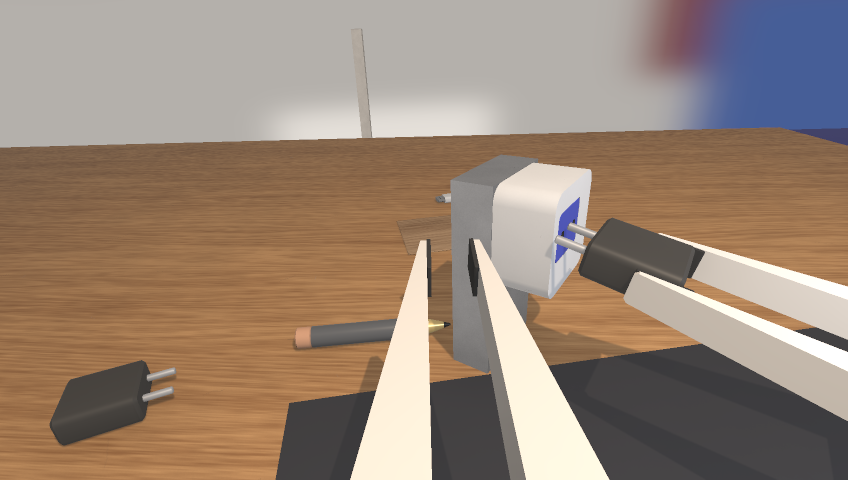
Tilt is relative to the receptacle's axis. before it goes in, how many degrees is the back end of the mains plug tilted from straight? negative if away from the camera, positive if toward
-3.6°
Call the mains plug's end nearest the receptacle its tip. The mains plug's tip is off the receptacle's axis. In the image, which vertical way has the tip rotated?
Up
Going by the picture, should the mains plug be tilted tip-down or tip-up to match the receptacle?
tip-down
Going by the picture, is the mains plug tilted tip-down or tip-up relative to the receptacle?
tip-up
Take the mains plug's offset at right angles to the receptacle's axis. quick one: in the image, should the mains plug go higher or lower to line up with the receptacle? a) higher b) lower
a
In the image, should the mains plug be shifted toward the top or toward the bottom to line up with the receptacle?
Toward the top
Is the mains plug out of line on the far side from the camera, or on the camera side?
On the camera side, 18 mm.
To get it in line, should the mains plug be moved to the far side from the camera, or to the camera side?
To the far side from the camera, 18 mm.
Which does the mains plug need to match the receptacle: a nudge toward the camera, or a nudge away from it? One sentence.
It needs a nudge away from the camera.
